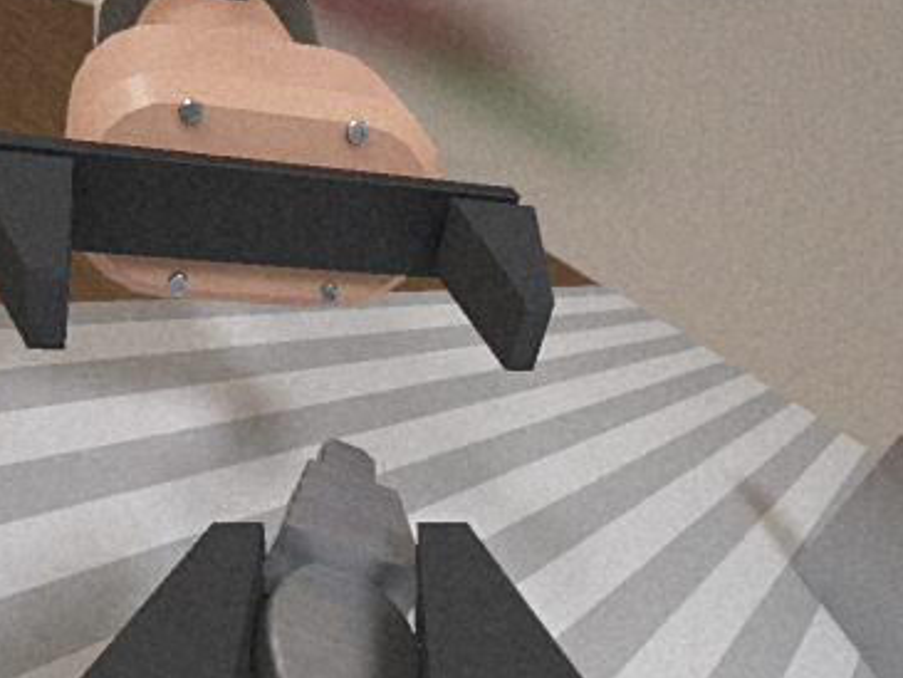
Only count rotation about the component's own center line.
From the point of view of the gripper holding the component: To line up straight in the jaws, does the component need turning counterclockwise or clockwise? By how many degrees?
Counterclockwise, 25°

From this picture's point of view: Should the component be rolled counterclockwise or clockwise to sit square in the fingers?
Counterclockwise
